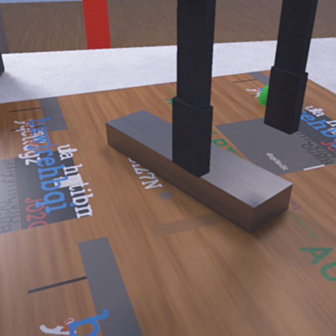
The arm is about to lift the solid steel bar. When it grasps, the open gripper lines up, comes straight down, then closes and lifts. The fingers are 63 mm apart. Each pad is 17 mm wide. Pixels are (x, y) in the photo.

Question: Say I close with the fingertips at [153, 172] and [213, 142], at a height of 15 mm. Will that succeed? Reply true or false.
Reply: true
